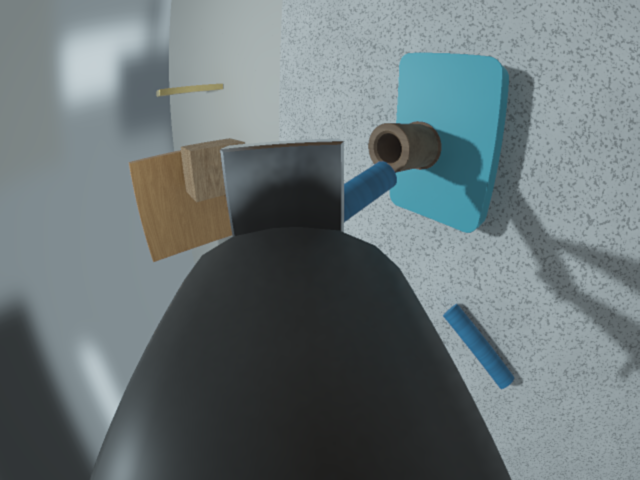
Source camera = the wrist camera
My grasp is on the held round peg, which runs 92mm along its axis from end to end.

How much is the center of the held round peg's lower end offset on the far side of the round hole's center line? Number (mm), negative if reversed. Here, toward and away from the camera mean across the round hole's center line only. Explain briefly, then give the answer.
Tip at (385, 174), round hole at (387, 148)
Gap along the axis ≈ 9.7 mm
Pushed straight in, it lands at (395, 172)
Its miss has a component of 3.2 px towards the camera
Scale that way ≈ 1.35 px/mm
Offset = 3.2 / 1.35 = 2.4 mm
Answer: -2.4
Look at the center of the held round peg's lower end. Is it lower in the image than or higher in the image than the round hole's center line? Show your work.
Tip at (385, 174), round hole at (387, 148)
Gap along the axis ≈ 9.7 mm
Pushed straight in, it lands at (395, 172)
Its miss has a component of 24.9 px down in the image
Scale that way ≈ 1.66 px/mm
Offset = 24.9 / 1.66 = 15.0 mm
Answer: Lower
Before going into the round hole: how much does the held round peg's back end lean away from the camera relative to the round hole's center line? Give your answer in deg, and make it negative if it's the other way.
13
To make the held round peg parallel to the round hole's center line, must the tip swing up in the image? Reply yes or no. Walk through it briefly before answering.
Tip at (385, 174)
30 mm back along its center line: (347, 200)
If it were straight, that would be at (350, 182)
The difference has a component of 17.9 px down in the image
At about 1.97 px/mm, that's 17.9 / 1.97 = 9.1 mm
Its back end leans asin(9.1 / 30) = 18° that way, so its tip points up in the image
Answer: No
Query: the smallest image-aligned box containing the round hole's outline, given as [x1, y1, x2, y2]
[375, 133, 400, 163]
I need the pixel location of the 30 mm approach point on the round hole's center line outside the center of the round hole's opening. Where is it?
(354, 152)
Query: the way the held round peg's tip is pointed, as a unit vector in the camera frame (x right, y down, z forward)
[0.77, -0.55, 0.31]
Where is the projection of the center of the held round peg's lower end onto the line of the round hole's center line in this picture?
(377, 149)
